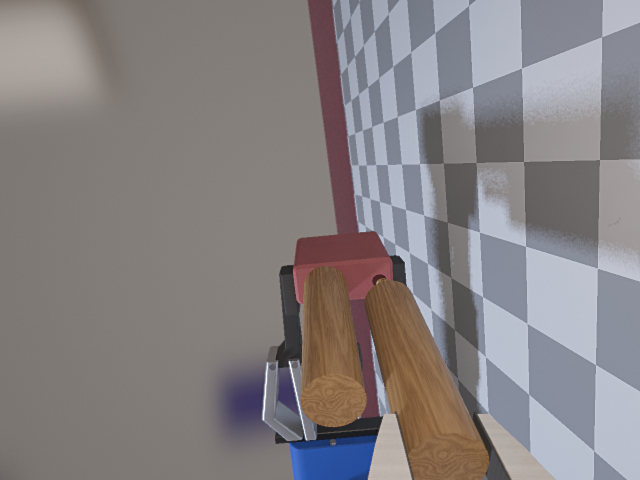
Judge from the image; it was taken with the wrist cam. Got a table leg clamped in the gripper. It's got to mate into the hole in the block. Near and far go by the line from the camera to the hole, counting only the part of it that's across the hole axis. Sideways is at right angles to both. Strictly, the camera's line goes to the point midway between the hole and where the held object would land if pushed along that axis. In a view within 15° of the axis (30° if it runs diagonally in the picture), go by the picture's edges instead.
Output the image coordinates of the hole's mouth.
(379, 280)

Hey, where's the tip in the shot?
(382, 284)

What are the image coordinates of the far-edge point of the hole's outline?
(381, 286)

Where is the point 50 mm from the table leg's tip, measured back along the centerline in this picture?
(399, 332)

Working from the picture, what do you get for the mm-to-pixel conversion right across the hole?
1.7

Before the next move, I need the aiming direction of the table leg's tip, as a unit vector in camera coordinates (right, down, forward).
[0.00, -0.33, 0.94]

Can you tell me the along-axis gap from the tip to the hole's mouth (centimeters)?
0.8 cm

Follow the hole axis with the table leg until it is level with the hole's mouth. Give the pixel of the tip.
(380, 278)

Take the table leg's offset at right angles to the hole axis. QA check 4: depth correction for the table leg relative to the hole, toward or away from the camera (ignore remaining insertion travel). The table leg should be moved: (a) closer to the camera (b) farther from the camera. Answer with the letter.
b

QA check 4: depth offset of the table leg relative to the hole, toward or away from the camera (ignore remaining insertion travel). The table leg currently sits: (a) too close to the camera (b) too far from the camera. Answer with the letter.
a

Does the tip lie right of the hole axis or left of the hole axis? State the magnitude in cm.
right, 0.1 cm

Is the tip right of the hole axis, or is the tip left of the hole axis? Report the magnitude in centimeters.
right, 0.1 cm

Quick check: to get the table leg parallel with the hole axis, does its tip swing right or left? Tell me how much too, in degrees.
left, 1 deg

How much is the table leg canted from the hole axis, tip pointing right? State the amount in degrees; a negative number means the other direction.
1
